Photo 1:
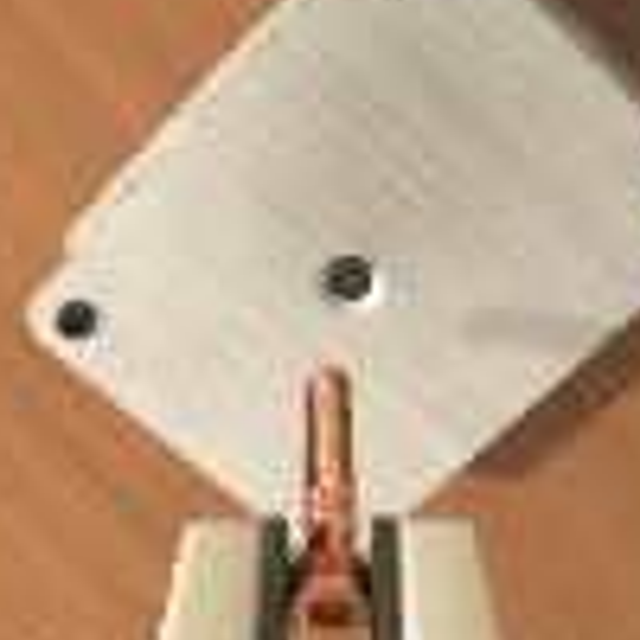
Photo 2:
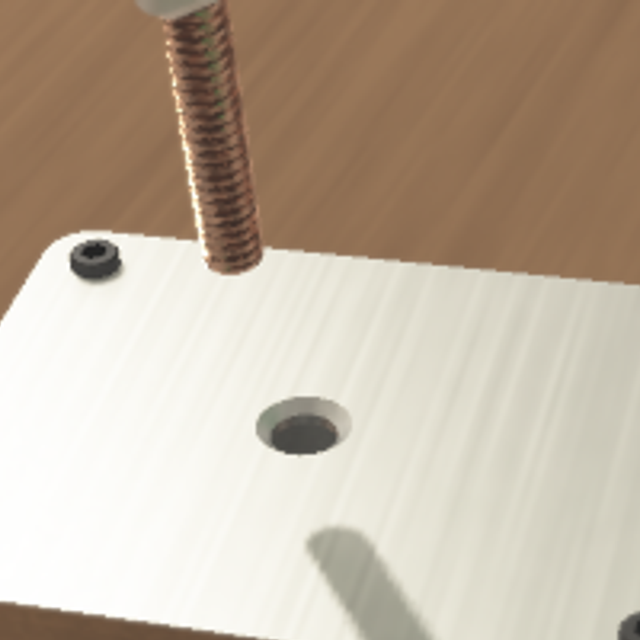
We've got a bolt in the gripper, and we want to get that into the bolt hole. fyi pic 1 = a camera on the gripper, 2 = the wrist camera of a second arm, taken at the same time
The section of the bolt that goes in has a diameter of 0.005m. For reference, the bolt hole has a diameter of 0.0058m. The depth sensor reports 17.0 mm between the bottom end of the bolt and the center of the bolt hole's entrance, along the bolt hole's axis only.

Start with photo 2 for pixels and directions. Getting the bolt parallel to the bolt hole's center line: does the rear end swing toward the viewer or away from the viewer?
away
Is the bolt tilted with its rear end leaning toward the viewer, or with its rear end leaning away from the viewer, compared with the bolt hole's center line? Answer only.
toward
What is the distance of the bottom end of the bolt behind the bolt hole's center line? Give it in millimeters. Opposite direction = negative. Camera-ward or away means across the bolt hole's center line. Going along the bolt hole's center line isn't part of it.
-0.4
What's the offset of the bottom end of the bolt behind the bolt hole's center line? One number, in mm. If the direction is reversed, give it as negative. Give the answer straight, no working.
-0.4
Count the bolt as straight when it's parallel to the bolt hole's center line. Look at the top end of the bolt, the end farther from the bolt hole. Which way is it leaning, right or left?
Left
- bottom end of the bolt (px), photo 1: [328, 384]
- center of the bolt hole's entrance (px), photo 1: [349, 282]
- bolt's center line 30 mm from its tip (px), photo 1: [329, 564]
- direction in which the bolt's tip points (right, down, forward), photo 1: [0.00, -0.61, 0.79]
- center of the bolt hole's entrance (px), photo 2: [303, 425]
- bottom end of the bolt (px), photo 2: [234, 257]
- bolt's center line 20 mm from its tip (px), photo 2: [199, 32]
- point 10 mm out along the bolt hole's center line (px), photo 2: [298, 325]
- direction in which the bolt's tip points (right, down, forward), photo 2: [0.14, 0.63, 0.76]
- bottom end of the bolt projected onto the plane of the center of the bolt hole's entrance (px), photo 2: [247, 432]
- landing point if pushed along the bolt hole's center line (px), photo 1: [335, 318]
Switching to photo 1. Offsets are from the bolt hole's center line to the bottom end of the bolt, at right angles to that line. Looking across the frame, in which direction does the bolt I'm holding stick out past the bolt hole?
To the left.
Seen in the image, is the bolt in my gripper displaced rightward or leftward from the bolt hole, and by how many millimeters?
Leftward, 1.3 mm
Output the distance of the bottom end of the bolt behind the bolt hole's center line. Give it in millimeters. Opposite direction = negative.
4.6
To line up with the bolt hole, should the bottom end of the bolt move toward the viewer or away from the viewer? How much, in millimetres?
toward, 4.6 mm
